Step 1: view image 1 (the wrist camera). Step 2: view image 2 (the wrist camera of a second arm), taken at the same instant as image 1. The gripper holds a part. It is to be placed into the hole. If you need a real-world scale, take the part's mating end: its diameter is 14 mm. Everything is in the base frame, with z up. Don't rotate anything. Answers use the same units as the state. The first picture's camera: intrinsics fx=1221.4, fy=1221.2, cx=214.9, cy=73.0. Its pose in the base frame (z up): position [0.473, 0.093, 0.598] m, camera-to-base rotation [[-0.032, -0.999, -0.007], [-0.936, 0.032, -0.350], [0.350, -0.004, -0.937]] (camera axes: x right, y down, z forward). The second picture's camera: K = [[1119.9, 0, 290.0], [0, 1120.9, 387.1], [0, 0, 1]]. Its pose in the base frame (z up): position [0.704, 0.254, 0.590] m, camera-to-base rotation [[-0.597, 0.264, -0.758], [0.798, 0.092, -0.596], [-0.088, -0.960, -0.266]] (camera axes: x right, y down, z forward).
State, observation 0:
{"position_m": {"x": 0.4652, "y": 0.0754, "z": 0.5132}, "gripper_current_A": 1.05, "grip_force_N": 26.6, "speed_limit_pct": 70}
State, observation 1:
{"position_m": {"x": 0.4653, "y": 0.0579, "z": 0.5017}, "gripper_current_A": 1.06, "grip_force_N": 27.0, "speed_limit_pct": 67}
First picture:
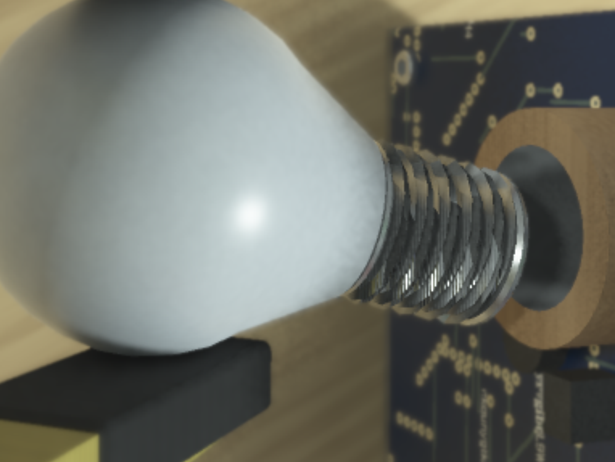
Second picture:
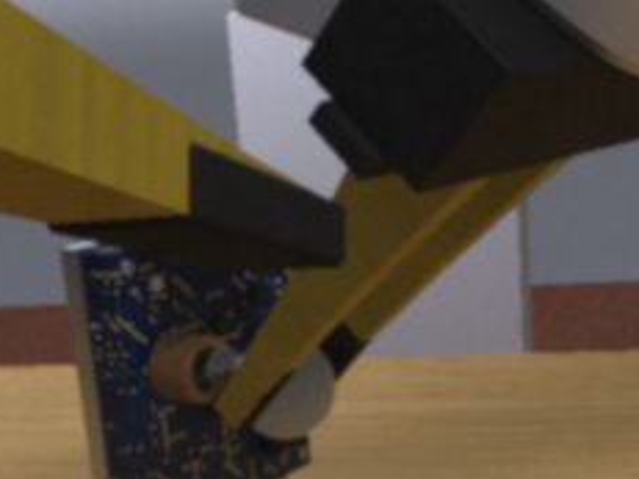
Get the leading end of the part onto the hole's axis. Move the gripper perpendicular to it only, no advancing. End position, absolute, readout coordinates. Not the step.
{"x": 0.4670, "y": 0.0578, "z": 0.5016}

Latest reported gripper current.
1.06 A

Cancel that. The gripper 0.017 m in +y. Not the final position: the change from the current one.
{"x": 0.0000, "y": 0.0170, "z": 0.0000}

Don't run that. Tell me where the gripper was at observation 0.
{"x": 0.4652, "y": 0.0754, "z": 0.5132}
